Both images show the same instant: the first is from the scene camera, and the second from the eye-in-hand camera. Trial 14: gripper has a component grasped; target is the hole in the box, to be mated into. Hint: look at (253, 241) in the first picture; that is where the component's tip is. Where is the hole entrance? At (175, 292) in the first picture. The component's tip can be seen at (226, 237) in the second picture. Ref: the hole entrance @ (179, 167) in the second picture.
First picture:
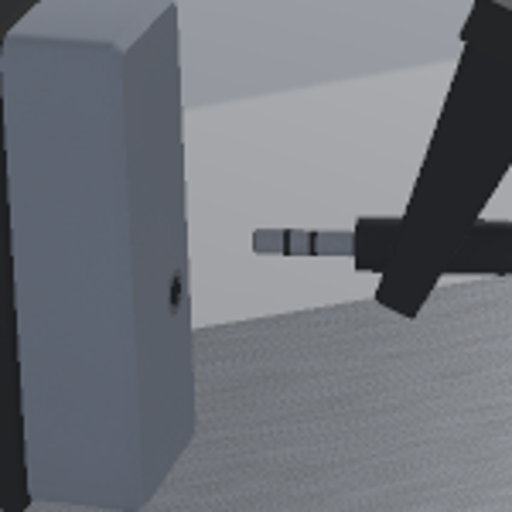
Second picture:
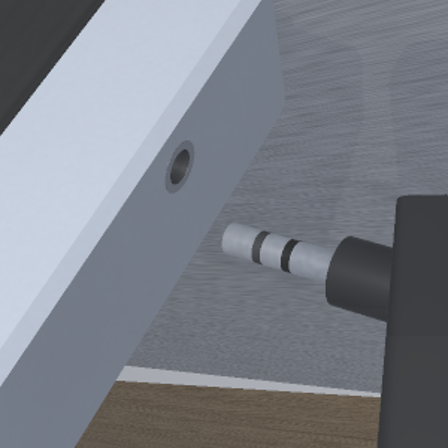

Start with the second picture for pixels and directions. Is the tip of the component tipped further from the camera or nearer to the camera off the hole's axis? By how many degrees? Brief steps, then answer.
Tip at (226, 237)
10 mm back along its center line: (308, 261)
If it were straight, that would be at (310, 269)
The difference has a component of 3.9 px nearer to the camera
At about 2.56 px/mm, that's 3.9 / 2.56 = 1.5 mm
Its tail end leans asin(1.5 / 10) = 9° that way, so its tip points further from the camera
Answer: 9 degrees further
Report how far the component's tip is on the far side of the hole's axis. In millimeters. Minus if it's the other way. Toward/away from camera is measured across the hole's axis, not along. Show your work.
The second picture: tip at (226, 237), hole at (179, 167)
The first picture: tip at (253, 241), hole at (175, 292)
Let g be the gap along the axis, d the offset away from the second picture's camera, and s the offset downward in the second picture
s ≈ 5.4 mm
In the second picture it looks 7.2 mm out along the axis: 0.91 g + 0.41 d - 0.01 s = 7.2
In the first picture it looks -7.9 mm across the axis (down is positive): 0.81 d - 0.59 s = -7.9
Solving: g = 10.6 mm, d = -5.8 mm
Answer: -5.8
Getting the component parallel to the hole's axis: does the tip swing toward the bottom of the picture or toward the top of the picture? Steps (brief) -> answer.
Tip at (226, 237)
10 mm back along its center line: (308, 261)
If it were straight, that would be at (310, 269)
The difference has a component of 7.8 px toward the top of the picture
At about 9.55 px/mm, that's 7.8 / 9.55 = 0.8 mm
Its tail end leans asin(0.8 / 10) = 5° that way, so its tip points toward the bottom of the picture
Answer: up
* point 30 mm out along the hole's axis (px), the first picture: (389, 314)
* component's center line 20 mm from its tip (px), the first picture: (401, 245)
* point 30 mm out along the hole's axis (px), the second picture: (420, 258)
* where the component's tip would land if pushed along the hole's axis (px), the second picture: (142, 203)
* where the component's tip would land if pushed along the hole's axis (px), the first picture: (179, 233)
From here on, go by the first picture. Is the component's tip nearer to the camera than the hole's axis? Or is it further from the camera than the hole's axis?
nearer
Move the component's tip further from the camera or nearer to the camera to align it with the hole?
further
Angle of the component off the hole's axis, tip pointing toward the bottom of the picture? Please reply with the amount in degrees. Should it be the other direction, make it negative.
4
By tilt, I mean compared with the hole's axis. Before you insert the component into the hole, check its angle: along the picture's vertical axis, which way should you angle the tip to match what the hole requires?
Up
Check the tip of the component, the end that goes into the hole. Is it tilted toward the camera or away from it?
Toward the camera
